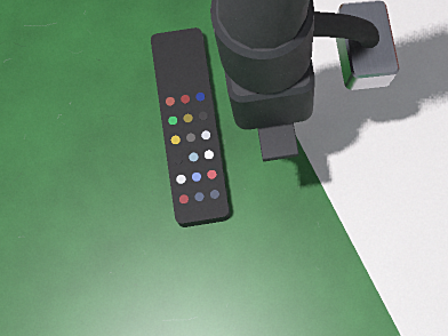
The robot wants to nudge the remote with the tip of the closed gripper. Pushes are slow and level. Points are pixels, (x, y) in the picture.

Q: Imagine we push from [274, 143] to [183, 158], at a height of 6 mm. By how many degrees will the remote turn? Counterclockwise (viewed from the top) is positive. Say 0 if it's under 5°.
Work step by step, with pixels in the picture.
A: In the picture, it goes mostly left.
The center of mass is at [190, 126].
The push's line passes below the center of mass.
Pushing left, below the center of mass, turns it clockwise.
Answer: -22
